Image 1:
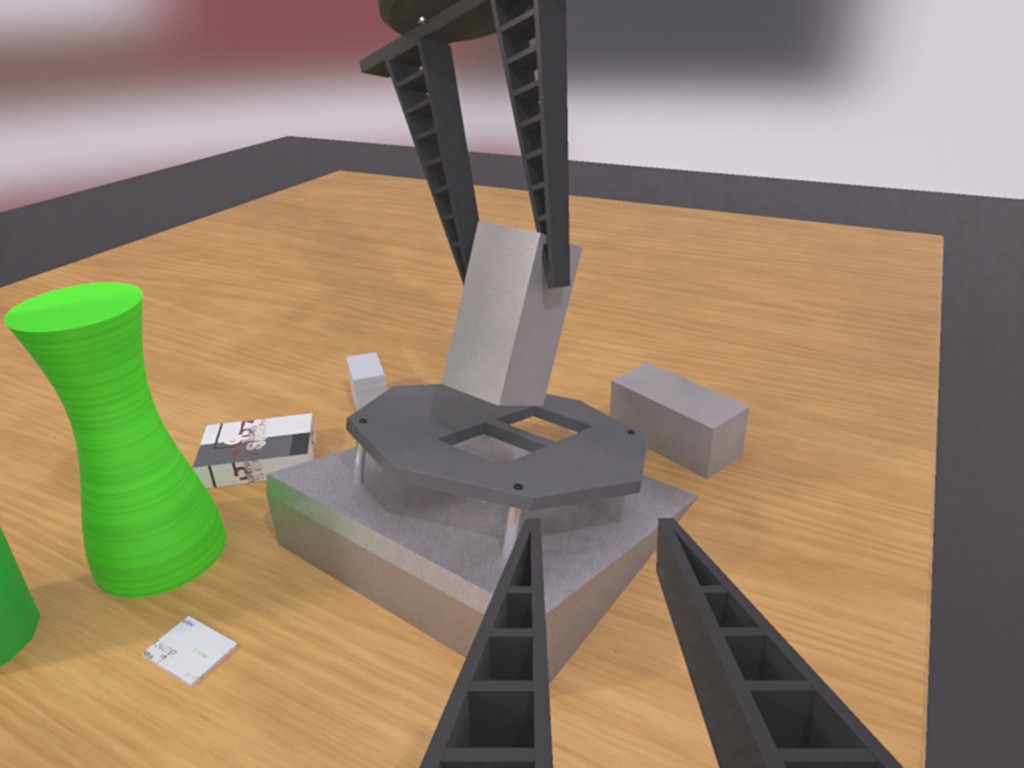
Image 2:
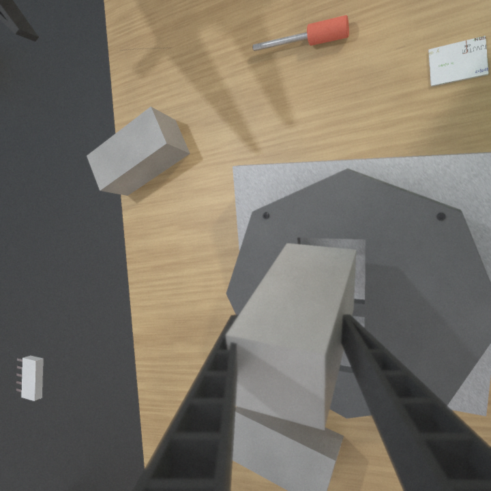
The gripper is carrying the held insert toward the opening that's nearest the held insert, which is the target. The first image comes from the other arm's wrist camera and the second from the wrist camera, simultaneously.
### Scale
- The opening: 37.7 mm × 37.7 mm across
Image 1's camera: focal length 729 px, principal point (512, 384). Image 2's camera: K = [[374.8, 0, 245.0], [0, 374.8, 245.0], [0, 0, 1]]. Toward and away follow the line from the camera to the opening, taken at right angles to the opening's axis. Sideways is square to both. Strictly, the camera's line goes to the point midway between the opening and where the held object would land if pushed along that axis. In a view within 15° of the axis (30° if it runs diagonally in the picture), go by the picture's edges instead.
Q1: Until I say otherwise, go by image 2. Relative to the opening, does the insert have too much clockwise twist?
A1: Yes.
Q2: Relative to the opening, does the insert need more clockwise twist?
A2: No.
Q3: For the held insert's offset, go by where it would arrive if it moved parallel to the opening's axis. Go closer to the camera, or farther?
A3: Farther.
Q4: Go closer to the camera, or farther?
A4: Farther.
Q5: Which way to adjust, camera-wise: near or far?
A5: Far.
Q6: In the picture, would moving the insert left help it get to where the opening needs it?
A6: No
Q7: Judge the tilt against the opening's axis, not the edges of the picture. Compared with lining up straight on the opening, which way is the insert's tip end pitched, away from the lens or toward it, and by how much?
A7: Toward the lens, 8.8°
